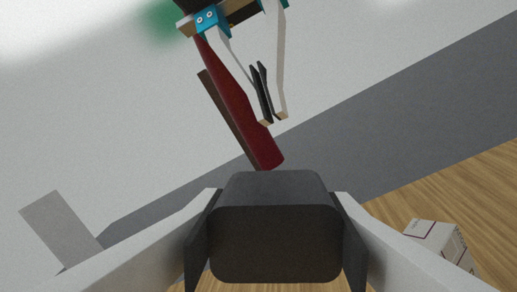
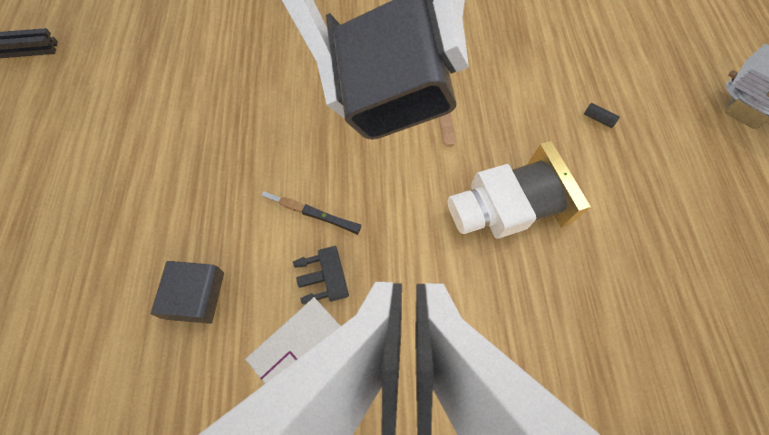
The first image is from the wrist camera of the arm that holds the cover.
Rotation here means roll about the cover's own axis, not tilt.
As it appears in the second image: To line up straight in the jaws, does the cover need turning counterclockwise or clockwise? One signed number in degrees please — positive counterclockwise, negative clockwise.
3.3

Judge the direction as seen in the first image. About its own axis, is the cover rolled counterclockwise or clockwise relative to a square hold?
Counterclockwise

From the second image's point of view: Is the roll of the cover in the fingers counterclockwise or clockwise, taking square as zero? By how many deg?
3.3° clockwise

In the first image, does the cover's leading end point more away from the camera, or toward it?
Away

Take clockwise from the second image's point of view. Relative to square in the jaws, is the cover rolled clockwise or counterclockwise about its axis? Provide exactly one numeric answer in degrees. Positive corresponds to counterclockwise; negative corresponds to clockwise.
-3.3
